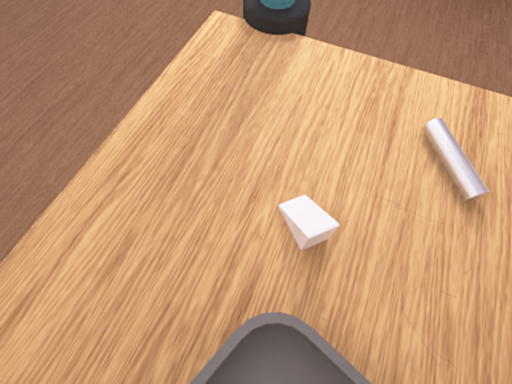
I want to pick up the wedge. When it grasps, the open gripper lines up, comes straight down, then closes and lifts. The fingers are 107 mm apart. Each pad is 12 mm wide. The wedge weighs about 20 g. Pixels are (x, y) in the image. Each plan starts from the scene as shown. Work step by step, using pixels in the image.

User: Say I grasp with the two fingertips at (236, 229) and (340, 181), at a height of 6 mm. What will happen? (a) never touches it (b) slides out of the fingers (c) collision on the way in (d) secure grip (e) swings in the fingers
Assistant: Way in: clear.
The fingers overlap it by 5 mm from their tips.
Width at the pads: 26 mm
Once gripped, the pads press on it head-on.
Weight: about 20 g
Center of mass: (308, 223), 21 mm horizontally from the middle of where it's gripped
The pads can hold that.
Answer: d

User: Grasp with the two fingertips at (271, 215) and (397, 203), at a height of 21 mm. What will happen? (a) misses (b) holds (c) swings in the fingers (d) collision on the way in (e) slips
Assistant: Way in: clear.
The fingers overlap it by 4 mm from their tips.
They meet a corner or a slope.
That's too steep for friction to hold.
Answer: e

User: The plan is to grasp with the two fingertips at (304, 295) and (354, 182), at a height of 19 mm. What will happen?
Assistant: Way in: clear.
The fingers overlap it by 14 mm from their tips.
They meet a corner or a slope.
That's too steep for friction to hold.
Answer: It slips out as the fingers close.
